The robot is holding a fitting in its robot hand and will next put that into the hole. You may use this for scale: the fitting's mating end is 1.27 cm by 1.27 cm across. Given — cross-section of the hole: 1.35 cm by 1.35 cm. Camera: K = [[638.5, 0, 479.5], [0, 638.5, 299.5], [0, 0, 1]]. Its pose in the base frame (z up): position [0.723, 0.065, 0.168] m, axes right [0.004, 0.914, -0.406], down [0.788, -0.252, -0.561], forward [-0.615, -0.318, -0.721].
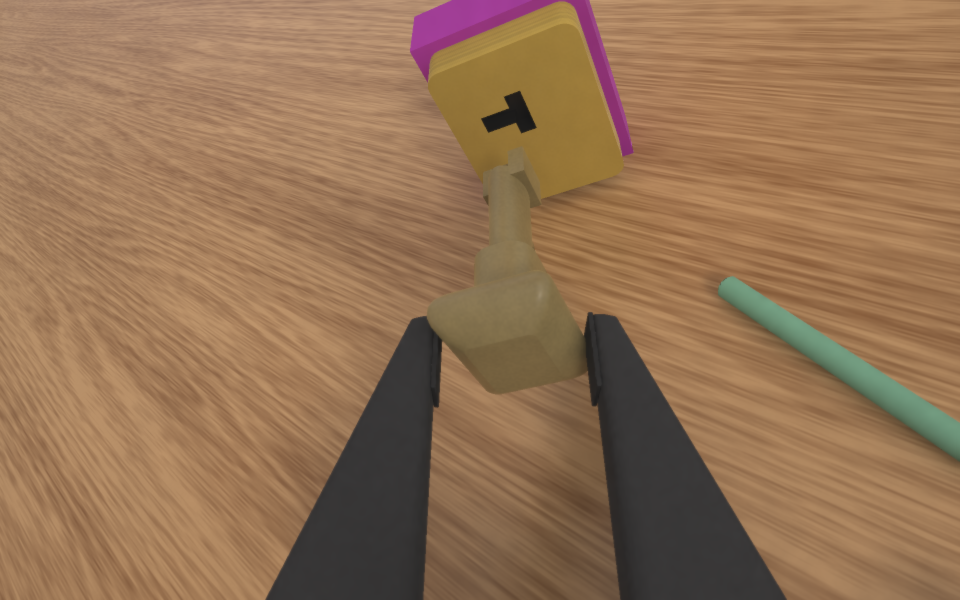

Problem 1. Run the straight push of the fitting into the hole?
Yes. It's lined up and straight, so guide it straight in.
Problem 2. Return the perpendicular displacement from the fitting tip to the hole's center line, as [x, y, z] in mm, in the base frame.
[0.0, 0.0, 0.4]
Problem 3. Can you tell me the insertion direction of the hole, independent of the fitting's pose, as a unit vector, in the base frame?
[-1.00, 0.01, 0.00]
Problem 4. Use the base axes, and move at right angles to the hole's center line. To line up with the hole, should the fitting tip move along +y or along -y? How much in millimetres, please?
0 mm
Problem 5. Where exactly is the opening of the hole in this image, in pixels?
(506, 117)
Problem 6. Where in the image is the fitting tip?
(508, 170)
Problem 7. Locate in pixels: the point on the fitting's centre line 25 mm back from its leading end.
(510, 240)
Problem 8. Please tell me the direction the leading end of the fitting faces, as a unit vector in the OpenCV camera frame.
[0.00, -0.79, 0.61]
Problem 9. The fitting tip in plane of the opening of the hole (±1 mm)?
no
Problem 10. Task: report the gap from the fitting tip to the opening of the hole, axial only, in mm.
22
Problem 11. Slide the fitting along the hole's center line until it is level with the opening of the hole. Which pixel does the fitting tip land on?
(506, 118)
